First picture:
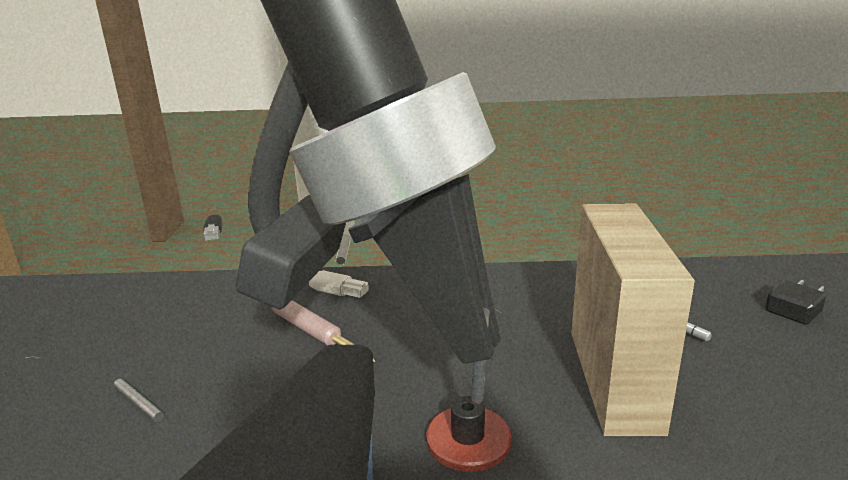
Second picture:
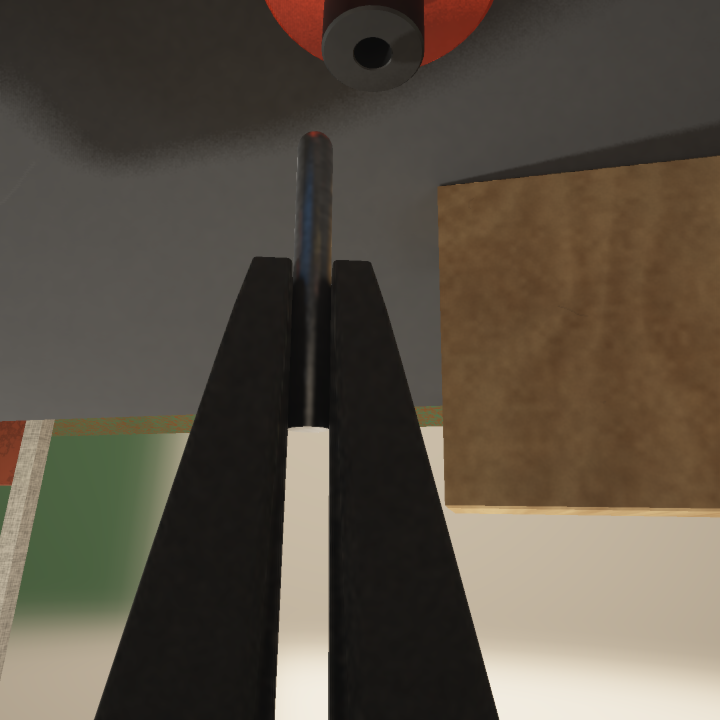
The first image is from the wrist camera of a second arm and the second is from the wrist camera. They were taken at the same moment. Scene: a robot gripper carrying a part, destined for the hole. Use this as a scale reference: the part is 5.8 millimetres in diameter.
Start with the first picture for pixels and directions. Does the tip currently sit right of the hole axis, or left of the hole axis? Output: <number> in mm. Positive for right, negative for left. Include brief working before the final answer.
Tip at (476, 402), hole at (467, 406)
Gap along the axis ≈ 10.9 mm
Pushed straight in, it lands at (476, 420)
Its miss has a component of 9.0 px right
Scale that way ≈ 2.1 px/mm
Offset = 9.0 / 2.1 = 4.3 mm
Answer: 4.3
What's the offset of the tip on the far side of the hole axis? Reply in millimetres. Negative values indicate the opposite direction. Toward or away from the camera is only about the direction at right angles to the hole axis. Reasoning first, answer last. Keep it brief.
The first picture: tip at (476, 402), hole at (467, 406)
The second picture: tip at (315, 135), hole at (372, 54)
Let g be the gap along the axis, d the offset away from the first picture's camera, and s the offset to the right in the first picture
s ≈ 4.3 mm
In the first picture it looks 1.9 mm out along the axis: 0.77 g + 0.64 d - 0.01 s = 1.9
In the second picture it looks -9.1 mm across the axis (right is positive): 0.98 d + 0.19 s = -9.1
Solving: g = 10.9 mm, d = -10.1 mm
Answer: -10.1
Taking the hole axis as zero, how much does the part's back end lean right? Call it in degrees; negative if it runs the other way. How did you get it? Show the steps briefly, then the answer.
Tip at (476, 402)
20 mm back along its center line: (479, 366)
If it were straight, that would be at (477, 366)
The difference has a component of 2.1 px right
At about 2.24 px/mm, that's 2.1 / 2.24 = 0.9 mm
Its back end leans asin(0.9 / 20) = 3° that way, so its tip points left
Answer: 3
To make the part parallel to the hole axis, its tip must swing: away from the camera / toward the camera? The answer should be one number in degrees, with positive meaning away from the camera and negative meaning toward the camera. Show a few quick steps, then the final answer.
If it were straight, the part would be seen about 51° from end-on
It's seen about 52° from end-on
Its back end leans 52 - 51 = 1° away from the camera, so its tip points toward the camera
Answer: 1
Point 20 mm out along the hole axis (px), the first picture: (467, 372)
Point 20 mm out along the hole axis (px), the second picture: (370, 158)
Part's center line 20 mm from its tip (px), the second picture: (313, 245)
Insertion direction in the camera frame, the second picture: [0.02, -0.95, 0.32]
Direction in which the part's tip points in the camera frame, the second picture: [0.00, -0.96, 0.28]
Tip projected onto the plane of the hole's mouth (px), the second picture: (319, 82)
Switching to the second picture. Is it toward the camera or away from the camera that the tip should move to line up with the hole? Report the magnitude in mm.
6.7 mm toward
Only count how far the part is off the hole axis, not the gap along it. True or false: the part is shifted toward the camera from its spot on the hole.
False
